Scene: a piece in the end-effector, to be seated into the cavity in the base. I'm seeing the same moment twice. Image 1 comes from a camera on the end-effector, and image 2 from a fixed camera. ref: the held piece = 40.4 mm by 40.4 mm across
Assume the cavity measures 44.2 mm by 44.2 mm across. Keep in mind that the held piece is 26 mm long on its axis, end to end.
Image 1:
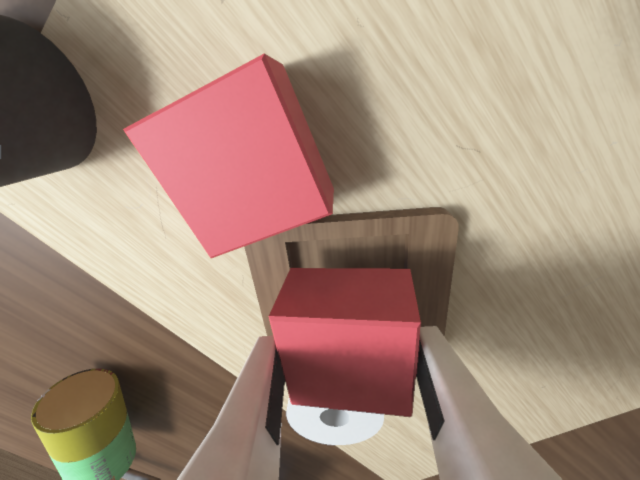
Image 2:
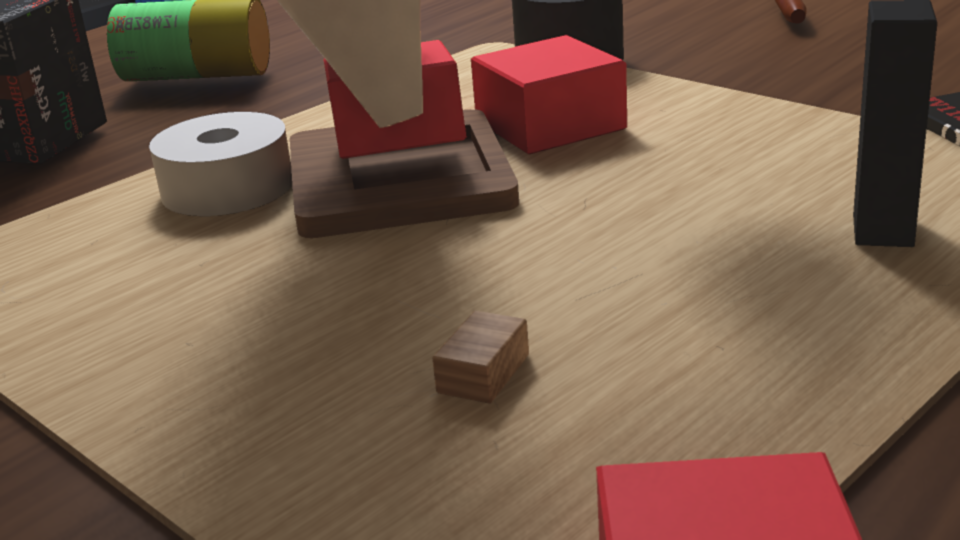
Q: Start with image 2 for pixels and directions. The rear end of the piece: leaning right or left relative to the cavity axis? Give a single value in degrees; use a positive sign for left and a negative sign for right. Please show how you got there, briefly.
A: Leading end at [398, 134]
10 mm back along its center line: [393, 105]
If it were straight, that would be at [394, 106]
The difference has a component of 0.9 px left
At about 3.06 px/mm, that's 0.9 / 3.06 = 0.3 mm
Its rear end leans asin(0.3 / 10) = 2° that way, so its leading end points right
So: 2

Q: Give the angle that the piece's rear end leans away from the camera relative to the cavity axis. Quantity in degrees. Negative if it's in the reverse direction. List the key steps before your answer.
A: If it were straight, the piece would be seen about 69° from end-on
It's seen about 76° from end-on
Its rear end leans 76 - 69 = 7° farther from the camera, so its leading end points closer to the camera
So: 7

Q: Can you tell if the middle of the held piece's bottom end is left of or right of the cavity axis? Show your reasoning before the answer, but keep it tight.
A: Leading end at [398, 134], cavity at [415, 155]
Gap along the axis ≈ 8.0 mm
Pushed straight in, it lands at [400, 157]
Its miss has a component of 14.4 px left
Scale that way ≈ 3.0 px/mm
Offset = 14.4 / 3.0 = 4.8 mm
So: left

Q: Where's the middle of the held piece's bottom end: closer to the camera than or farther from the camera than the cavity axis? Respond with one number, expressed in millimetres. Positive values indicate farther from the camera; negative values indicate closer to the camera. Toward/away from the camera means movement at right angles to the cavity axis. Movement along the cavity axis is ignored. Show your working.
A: Image 2: leading end at [398, 134], cavity at [415, 155]
Image 1: leading end at [350, 311], cavity at [349, 288]
Let g be the gap along the axis, d the offset away from image 2's camera, and s the offset to the right in image 2
s ≈ -4.8 mm
In image 2 it looks 7.2 mm out along the axis: 0.93 g + 0.37 d = 7.2
In image 1 it looks 0.2 mm across the axis (right is positive): -1.0 d + 0.06 s = 0.2
Solving: g = 7.9 mm, d = -0.5 mm
So: -0.5
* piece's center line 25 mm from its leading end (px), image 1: [345, 370]
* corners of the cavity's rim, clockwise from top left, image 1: [284, 242], [408, 233], [404, 328], [300, 332]
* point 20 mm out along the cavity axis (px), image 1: [351, 325]
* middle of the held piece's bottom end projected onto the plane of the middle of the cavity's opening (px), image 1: [350, 298]
